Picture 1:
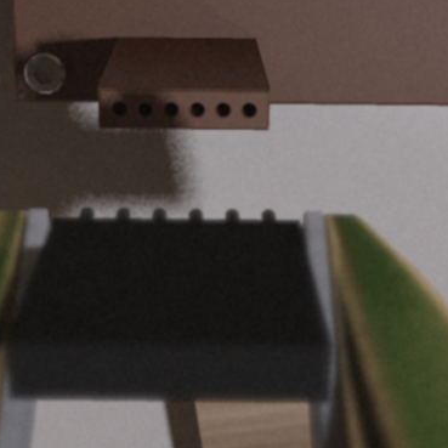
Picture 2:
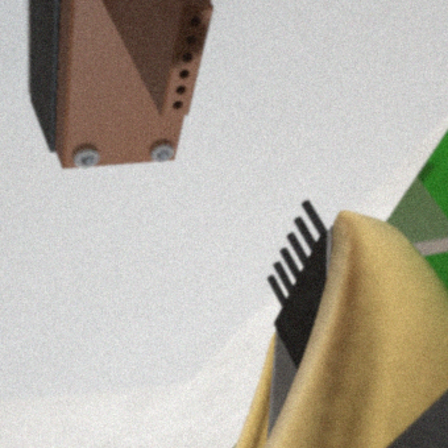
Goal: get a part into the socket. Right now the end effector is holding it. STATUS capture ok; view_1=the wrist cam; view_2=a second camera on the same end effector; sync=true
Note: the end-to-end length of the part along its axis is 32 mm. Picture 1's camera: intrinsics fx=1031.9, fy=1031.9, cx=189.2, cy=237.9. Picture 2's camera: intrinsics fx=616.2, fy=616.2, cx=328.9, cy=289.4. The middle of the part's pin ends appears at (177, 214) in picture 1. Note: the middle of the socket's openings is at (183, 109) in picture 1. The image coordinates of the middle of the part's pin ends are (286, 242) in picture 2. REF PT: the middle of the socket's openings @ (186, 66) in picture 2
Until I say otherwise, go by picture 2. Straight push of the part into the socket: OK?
Yes. It's lined up and straight, so push it straight in.
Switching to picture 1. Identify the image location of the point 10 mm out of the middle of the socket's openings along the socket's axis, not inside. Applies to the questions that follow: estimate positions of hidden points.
(182, 129)
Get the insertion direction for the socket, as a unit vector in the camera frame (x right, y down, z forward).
[0.01, -0.36, 0.93]
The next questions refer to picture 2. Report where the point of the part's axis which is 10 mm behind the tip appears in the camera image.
(316, 294)
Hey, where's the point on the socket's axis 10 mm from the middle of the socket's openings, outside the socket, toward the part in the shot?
(207, 103)
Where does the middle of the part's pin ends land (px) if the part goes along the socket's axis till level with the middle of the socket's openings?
(187, 66)
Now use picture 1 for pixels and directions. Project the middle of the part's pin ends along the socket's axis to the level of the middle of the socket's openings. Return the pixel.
(183, 108)
